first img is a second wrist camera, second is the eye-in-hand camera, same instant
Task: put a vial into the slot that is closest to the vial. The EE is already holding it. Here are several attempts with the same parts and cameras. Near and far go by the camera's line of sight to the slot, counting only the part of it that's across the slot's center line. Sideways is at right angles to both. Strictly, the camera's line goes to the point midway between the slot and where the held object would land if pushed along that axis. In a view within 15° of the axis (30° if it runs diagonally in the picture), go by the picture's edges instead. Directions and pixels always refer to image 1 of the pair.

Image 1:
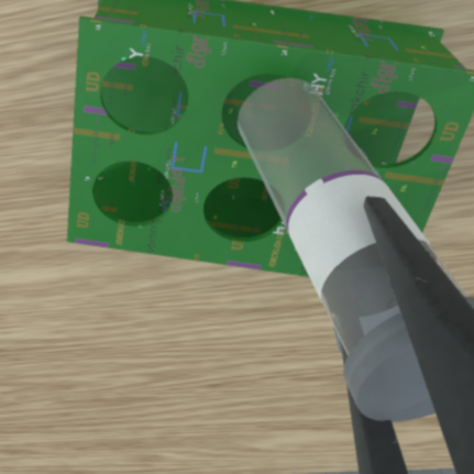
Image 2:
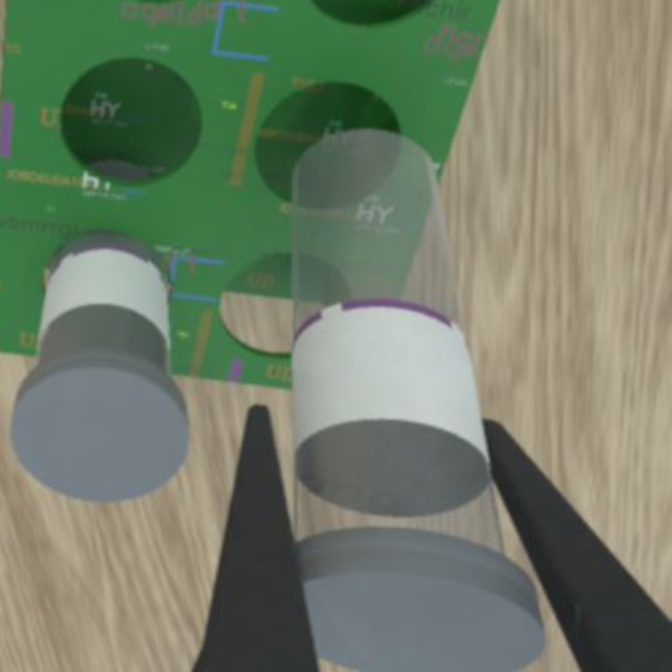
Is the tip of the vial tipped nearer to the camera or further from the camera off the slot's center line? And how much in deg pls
11° nearer
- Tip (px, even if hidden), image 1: [278, 112]
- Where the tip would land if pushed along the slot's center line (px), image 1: [275, 99]

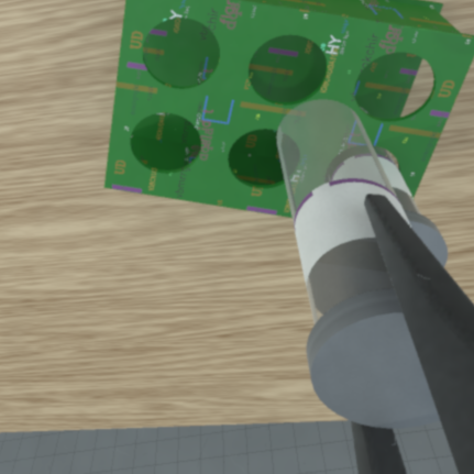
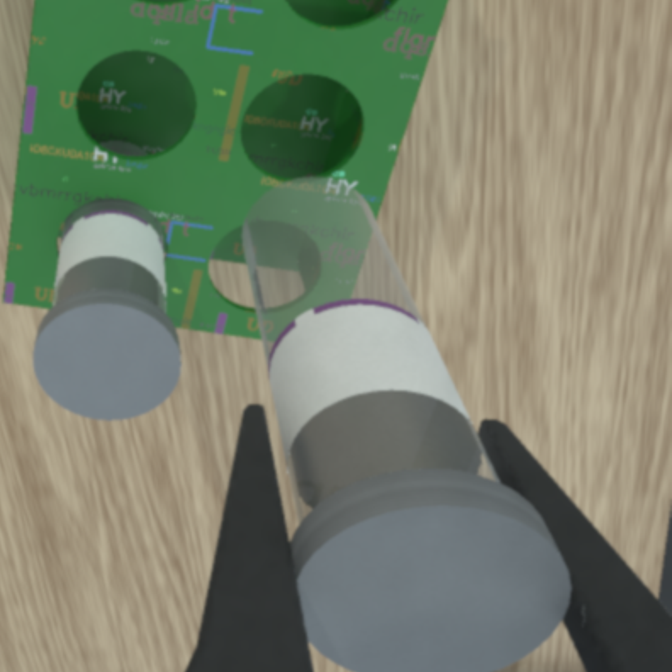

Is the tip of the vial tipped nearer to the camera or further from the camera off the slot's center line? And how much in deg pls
0°
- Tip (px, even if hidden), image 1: [318, 134]
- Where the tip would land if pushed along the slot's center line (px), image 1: [301, 82]

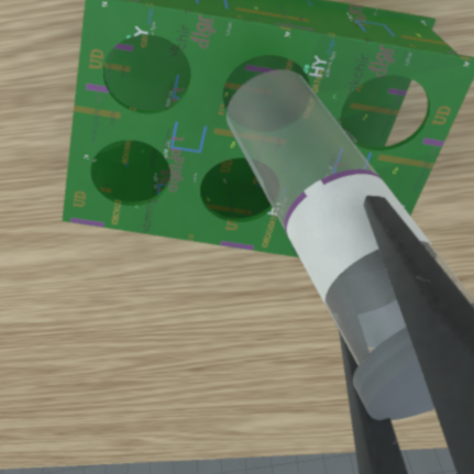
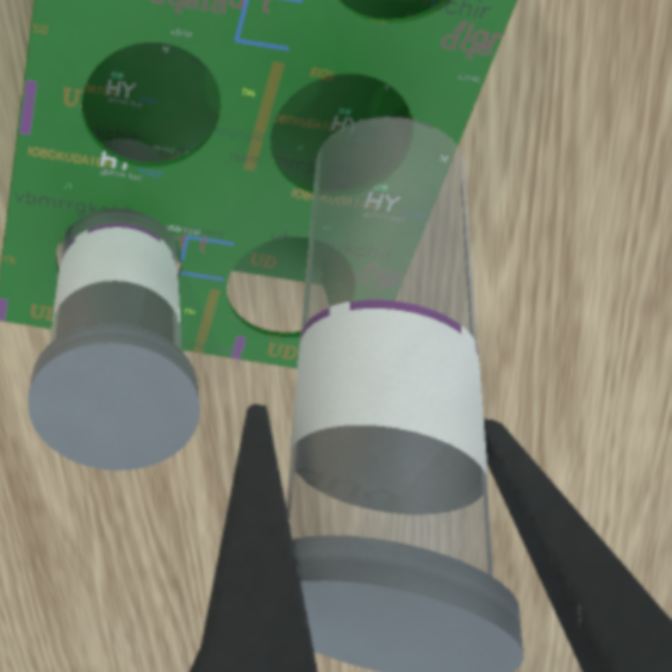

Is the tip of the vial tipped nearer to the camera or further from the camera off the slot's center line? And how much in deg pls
16° nearer
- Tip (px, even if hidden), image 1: [266, 103]
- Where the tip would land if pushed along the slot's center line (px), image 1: [260, 80]
